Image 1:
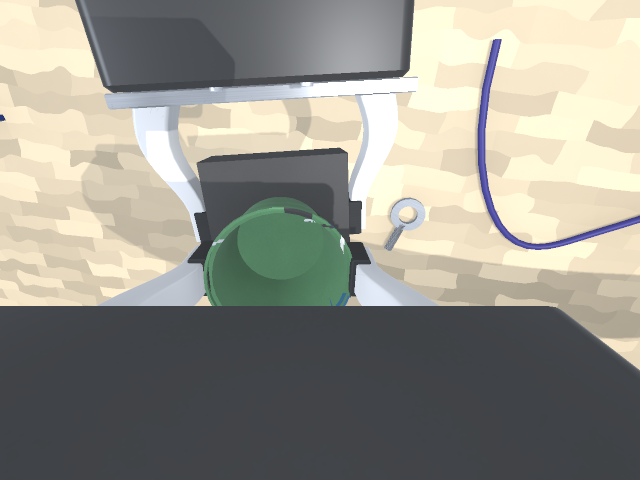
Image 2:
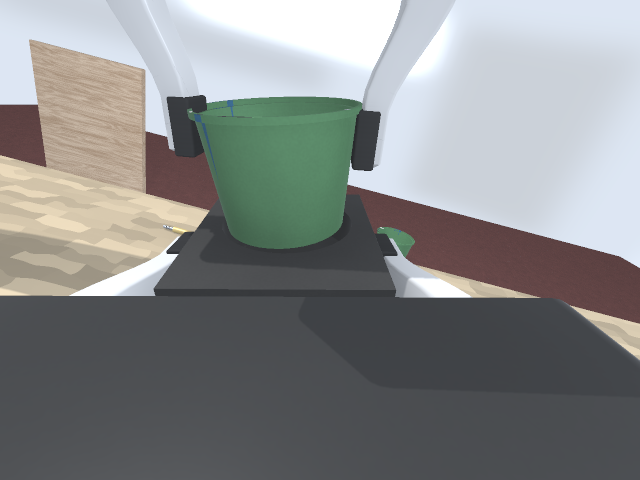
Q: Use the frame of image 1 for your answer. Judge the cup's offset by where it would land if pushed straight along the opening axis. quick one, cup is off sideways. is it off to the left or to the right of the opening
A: to the left

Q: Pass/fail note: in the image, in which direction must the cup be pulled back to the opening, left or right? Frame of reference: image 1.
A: Right

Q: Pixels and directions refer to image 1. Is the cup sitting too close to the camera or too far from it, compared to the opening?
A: Too close

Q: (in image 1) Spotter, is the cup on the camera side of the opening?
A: Yes

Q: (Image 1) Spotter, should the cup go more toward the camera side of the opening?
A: No

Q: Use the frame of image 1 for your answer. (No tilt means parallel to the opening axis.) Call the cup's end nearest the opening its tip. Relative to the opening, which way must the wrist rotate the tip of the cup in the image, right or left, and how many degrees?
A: Right, 2 degrees

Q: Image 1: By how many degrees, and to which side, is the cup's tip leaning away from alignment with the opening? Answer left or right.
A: 2 degrees, left

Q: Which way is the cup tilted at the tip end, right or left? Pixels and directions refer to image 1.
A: Left
